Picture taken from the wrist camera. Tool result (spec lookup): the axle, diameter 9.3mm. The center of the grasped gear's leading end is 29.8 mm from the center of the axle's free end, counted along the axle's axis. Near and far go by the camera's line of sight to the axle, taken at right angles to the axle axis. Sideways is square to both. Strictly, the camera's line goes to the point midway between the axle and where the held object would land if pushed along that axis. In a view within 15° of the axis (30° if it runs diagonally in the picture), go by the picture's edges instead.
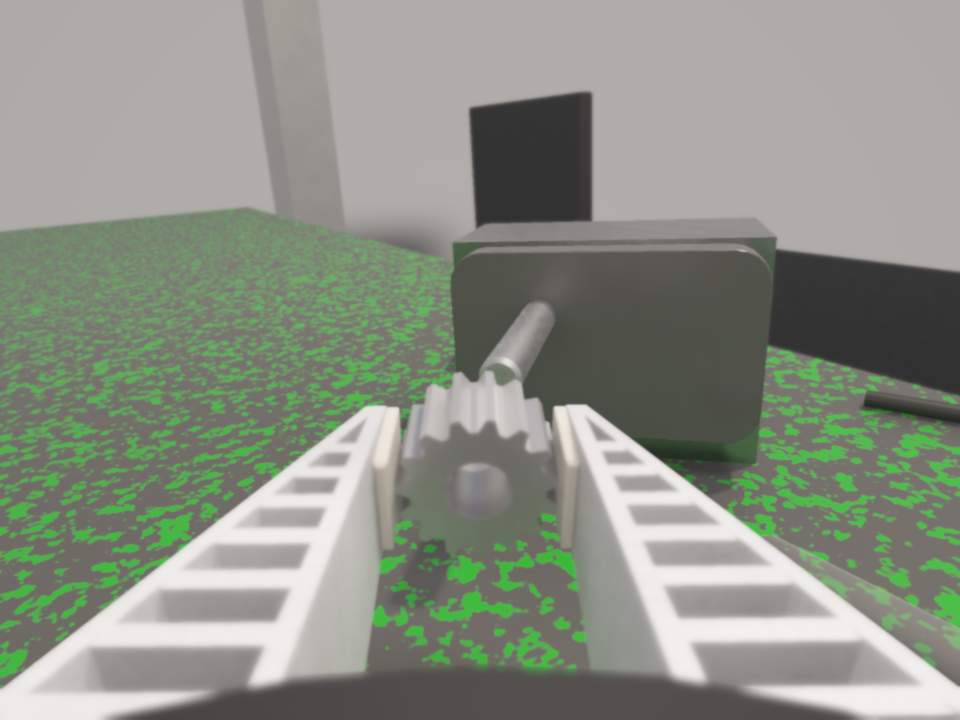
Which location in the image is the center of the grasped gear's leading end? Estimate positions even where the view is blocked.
(477, 435)
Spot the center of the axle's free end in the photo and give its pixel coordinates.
(499, 379)
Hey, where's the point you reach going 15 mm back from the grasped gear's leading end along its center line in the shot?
(477, 491)
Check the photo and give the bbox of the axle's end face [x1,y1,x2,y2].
[482, 363, 516, 396]
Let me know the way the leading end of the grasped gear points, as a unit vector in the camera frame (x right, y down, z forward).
[-0.01, -0.42, 0.91]
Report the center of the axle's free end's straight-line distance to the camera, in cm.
13.3 cm
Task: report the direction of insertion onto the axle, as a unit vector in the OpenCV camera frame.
[0.25, -0.33, 0.91]
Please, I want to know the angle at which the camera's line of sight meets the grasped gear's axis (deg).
31°
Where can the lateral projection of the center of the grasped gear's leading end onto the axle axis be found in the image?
(458, 444)
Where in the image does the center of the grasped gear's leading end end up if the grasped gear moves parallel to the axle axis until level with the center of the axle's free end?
(514, 372)
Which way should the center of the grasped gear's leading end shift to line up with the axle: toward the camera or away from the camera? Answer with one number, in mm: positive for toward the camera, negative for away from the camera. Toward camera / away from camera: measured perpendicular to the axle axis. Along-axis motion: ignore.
-3
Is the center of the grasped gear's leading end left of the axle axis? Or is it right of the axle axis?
Right
